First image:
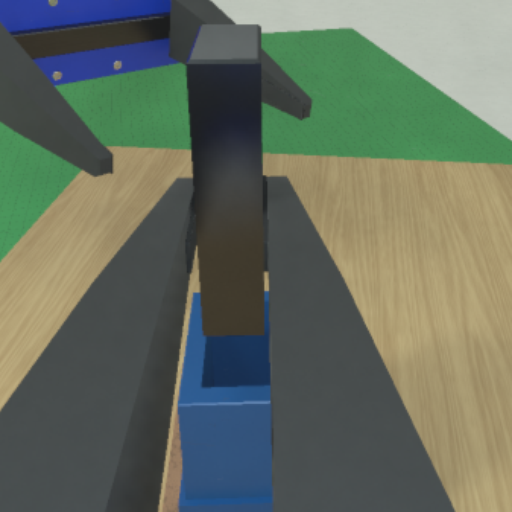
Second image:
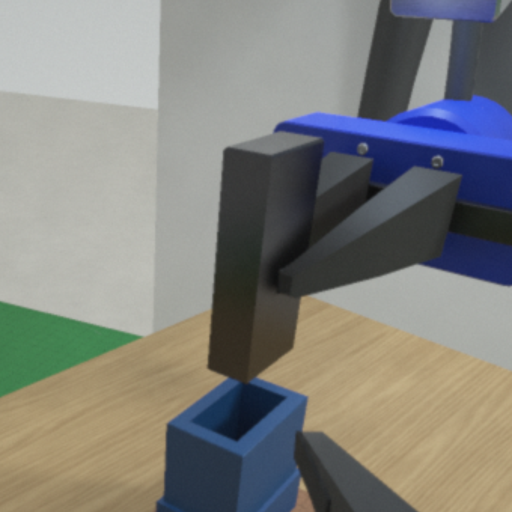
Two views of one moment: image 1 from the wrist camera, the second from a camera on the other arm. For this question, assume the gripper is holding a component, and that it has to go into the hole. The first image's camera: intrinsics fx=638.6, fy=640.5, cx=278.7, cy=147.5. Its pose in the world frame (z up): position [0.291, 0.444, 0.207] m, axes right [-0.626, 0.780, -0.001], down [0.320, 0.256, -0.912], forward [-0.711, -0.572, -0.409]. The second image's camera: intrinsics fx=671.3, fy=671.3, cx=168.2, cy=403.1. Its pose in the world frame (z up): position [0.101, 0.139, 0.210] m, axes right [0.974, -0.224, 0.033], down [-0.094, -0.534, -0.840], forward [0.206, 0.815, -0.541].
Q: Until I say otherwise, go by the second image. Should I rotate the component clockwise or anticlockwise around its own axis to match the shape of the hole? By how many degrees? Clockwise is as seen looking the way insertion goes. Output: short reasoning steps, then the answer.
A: Across its tip, its midline runs from (234, 353) to (268, 366)
Matched to the hole, that would run from (234, 353) to (269, 366)
So it's rolled about 1° clockwise
So: anticlockwise, 1°
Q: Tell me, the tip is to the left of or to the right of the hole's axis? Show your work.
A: Tip at (251, 360), hole at (240, 408)
Gap along the axis ≈ 19.2 mm
Pushed straight in, it lands at (246, 404)
Its miss has a component of 5.7 px to the right
Scale that way ≈ 2.66 px/mm
Offset = 5.7 / 2.66 = 2.1 mm
So: right
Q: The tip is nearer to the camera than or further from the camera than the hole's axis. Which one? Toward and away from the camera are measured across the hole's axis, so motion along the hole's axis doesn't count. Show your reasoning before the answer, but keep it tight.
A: The second image: tip at (251, 360), hole at (240, 408)
The first image: tip at (236, 298), hole at (238, 340)
Let g be the gap along the axis, d the offset away from the second image's camera, and s the offset to the right in the second image
s ≈ 2.2 mm
In the second image it looks 18.1 mm out along the axis: 0.84 g + 0.54 d = 18.1
In the first image it looks 11.7 mm out along the axis: 0.76 g - 0.59 d - 0.28 s = 11.7
Solving: g = 19.1 mm, d = 3.8 mm
So: further
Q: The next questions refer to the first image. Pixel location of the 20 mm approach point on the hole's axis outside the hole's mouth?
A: (237, 286)
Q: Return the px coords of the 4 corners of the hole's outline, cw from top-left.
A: (209, 302), (270, 300), (273, 385), (201, 387)
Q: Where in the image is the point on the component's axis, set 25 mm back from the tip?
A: (233, 222)
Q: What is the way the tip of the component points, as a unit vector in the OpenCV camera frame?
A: [0.00, 0.91, 0.41]
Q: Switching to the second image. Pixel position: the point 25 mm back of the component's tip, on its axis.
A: (258, 296)
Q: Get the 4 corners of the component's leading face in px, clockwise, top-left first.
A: (210, 370), (256, 338), (290, 350), (245, 384)
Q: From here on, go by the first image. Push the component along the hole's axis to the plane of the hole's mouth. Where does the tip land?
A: (237, 350)
